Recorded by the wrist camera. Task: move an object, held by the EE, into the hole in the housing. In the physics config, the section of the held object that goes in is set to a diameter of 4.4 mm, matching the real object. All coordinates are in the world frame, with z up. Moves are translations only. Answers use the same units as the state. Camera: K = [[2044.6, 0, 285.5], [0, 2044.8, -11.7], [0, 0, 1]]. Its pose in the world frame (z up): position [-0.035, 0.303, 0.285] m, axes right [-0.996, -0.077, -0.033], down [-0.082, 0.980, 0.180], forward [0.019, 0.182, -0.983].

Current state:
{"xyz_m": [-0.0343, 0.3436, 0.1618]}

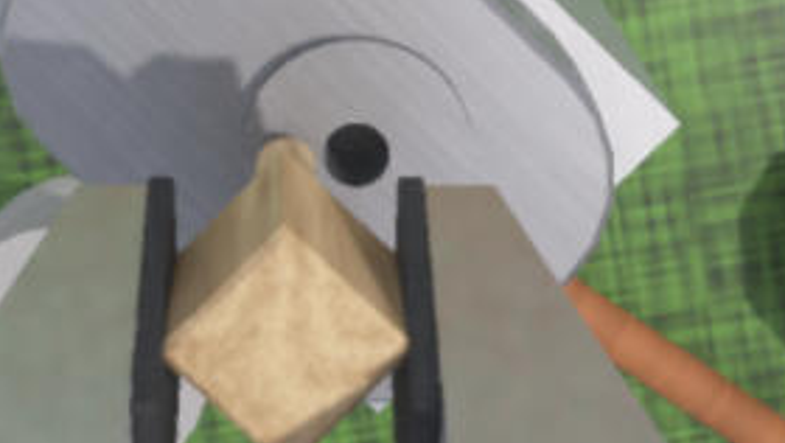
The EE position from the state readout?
[-0.0343, 0.3436, 0.1618]

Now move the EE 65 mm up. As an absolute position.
[-0.0343, 0.3436, 0.2268]
